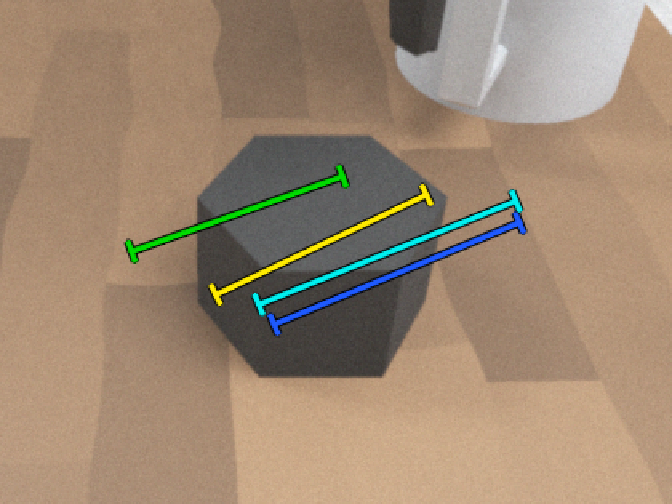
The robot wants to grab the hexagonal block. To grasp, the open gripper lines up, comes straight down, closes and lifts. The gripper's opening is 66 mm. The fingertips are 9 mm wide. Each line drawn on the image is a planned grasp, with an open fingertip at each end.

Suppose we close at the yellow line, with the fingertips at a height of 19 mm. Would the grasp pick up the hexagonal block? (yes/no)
yes
